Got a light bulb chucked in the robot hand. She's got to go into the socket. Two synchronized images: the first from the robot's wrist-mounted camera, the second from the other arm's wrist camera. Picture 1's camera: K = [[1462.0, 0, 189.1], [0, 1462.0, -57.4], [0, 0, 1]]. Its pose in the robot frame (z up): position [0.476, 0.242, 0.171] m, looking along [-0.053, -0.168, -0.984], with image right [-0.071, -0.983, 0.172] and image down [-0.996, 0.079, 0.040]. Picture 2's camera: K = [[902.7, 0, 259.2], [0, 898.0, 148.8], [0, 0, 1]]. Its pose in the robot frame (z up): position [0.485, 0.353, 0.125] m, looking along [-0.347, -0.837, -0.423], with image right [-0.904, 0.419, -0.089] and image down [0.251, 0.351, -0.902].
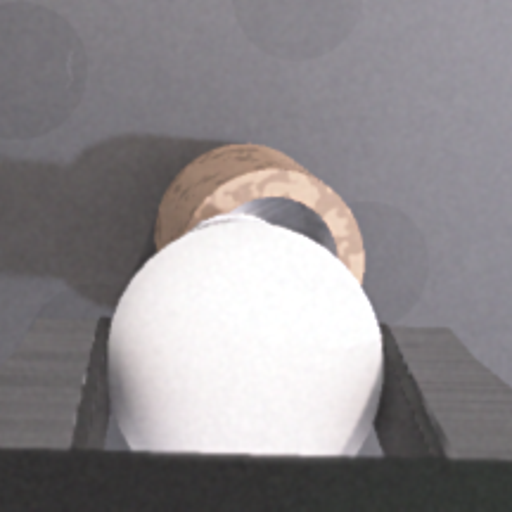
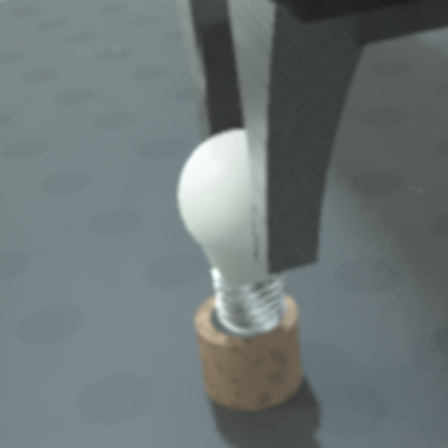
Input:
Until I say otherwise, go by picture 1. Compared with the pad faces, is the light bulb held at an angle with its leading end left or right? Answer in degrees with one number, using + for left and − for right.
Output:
0
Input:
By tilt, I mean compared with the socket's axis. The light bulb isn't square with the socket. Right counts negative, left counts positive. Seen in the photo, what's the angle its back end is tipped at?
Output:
10°
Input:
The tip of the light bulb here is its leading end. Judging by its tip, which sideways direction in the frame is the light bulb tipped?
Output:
Right
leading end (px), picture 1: [234, 275]
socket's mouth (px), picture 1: [271, 264]
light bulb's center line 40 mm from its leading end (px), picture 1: [248, 406]
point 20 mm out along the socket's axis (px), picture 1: [318, 318]
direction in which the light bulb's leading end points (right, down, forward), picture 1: [0.00, -0.03, 1.00]
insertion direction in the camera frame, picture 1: [-0.17, -0.04, 0.98]
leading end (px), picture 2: [252, 311]
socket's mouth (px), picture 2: [246, 314]
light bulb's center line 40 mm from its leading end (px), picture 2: [242, 146]
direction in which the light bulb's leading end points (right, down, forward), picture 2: [0.04, 0.82, 0.57]
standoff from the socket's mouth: 4.2 mm
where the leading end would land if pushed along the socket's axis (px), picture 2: [253, 328]
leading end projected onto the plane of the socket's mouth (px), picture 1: [226, 265]
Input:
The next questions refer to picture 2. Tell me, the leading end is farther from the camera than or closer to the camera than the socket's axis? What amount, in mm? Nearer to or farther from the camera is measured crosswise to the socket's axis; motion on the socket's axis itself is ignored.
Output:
closer, 4.9 mm
